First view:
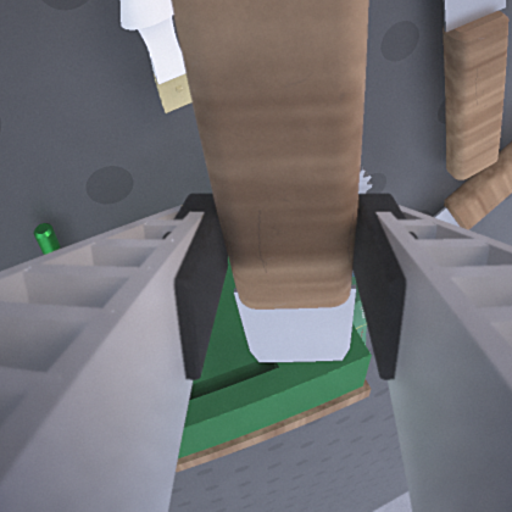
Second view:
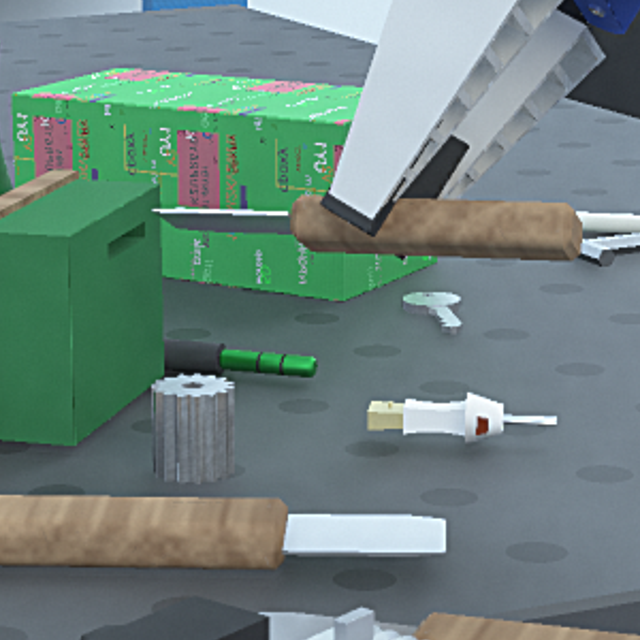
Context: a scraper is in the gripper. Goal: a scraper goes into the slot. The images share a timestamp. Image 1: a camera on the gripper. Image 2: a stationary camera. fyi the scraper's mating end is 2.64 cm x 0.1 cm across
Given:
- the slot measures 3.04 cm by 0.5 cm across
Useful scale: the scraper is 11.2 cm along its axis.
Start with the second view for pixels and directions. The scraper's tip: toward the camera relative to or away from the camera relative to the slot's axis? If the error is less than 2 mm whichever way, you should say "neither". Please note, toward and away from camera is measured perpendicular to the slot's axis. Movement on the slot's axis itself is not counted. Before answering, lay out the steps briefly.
The second view: tip at (164, 219), slot at (126, 240)
The first view: tip at (300, 360), slot at (231, 377)
Let g be the gap along the axis, d the offset away from the second view's camera, and s the offset downward in the second view
s ≈ -6.5 mm
In the second view it looks 10.0 mm out along the axis: 0.94 g + 0.35 d = 10.0
In the first view it looks 19.7 mm across the axis (right is positive): -0.99 d + 0.14 s = 19.7
Solving: g = 18.4 mm, d = -20.8 mm
Answer: toward

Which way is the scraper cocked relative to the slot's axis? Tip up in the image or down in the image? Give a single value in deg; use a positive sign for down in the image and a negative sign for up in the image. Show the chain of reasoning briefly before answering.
Tip at (164, 219)
50 mm back along its center line: (343, 225)
If it were straight, that would be at (341, 228)
The difference has a component of 3.3 px up in the image
At about 3.78 px/mm, that's 3.3 / 3.78 = 0.9 mm
Its back end leans asin(0.9 / 50) = 1° that way, so its tip points down in the image
Answer: +1

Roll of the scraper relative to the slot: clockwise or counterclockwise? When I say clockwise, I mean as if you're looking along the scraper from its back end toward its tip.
clockwise

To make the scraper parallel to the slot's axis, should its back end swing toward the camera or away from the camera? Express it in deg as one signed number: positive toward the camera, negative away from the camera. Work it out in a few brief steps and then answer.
If it were straight, the scraper would be seen about 71° from end-on
It's seen about 73° from end-on
Its back end leans 73 - 71 = 2° away from the camera, so its tip points toward the camera
Answer: +2

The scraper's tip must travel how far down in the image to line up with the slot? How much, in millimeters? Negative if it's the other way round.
+6.5

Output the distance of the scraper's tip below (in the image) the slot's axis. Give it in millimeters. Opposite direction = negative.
-6.5

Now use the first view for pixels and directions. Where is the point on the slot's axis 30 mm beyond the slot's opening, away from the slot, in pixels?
(218, 332)

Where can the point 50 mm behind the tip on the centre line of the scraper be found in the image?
(292, 256)

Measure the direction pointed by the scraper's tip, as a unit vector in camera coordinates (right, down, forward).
[0.05, 0.67, 0.74]

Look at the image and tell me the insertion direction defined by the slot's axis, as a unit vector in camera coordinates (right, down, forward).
[0.02, 0.69, 0.72]

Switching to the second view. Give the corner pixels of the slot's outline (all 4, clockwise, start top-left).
(107, 243), (145, 221), (145, 238), (108, 261)

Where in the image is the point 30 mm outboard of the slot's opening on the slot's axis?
(227, 246)

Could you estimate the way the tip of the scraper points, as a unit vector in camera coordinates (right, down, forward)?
[-0.95, -0.07, 0.31]

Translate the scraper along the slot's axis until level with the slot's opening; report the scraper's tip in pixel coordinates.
(102, 216)

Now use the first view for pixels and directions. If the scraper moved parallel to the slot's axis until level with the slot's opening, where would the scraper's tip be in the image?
(300, 385)

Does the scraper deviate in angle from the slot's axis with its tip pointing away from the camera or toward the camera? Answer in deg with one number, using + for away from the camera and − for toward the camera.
+1
